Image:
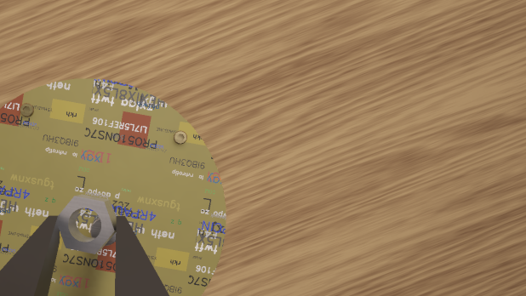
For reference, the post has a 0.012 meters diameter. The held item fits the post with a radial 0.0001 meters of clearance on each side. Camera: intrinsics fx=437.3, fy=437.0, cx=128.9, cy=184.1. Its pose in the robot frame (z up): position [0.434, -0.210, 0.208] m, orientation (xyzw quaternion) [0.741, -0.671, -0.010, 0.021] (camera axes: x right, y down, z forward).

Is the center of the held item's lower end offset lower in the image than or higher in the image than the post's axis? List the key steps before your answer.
Leading end at [91, 221], post at [104, 231]
Gap along the axis ≈ 7.7 mm
Pushed straight on, it lands at [93, 219]
Its miss has a component of 12.6 px up in the image
Scale that way ≈ 2.49 px/mm
Offset = 12.6 / 2.49 = 5.1 mm
Final answer: Higher
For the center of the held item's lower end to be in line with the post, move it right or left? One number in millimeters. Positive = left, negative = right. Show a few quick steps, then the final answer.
Leading end at [91, 221], post at [104, 231]
Gap along the axis ≈ 7.7 mm
Pushed straight on, it lands at [93, 219]
Its miss has a component of 11.5 px left
Scale that way ≈ 2.51 px/mm
Offset = 11.5 / 2.51 = 4.6 mm
Final answer: -4.6
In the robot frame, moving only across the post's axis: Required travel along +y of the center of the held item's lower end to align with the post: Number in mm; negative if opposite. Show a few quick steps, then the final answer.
Move right ≈ 4.6 mm, along [0.10, -1.00, 0.00]
Move down in the image ≈ 5.1 mm, along [-1.00, -0.10, 0.00]
y: 4.6 × -1.0 + 5.1 × -0.1 = -5.1 mm
Final answer: -5.1
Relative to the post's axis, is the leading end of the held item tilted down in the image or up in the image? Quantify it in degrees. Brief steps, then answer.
Leading end at [91, 221]
10 mm back along its center line: [84, 224]
If it were straight, that would be at [89, 225]
The difference has a component of 0.3 px up in the image
At about 2.77 px/mm, that's 0.3 / 2.77 = 0.1 mm
Its tail end leans asin(0.1 / 10) = 1° that way, so its leading end points down in the image
Final answer: 1° down
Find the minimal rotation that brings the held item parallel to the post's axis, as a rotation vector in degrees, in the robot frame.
[10, 0, 0]
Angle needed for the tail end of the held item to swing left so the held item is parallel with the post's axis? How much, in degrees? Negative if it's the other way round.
-10
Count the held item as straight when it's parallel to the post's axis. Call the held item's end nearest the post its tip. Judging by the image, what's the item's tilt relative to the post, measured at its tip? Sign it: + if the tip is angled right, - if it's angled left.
10°
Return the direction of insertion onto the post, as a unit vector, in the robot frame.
[0.00, 0.00, -1.00]
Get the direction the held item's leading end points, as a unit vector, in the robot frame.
[0.01, -0.18, -0.98]
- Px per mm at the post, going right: 2.5
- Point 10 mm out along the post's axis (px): [103, 235]
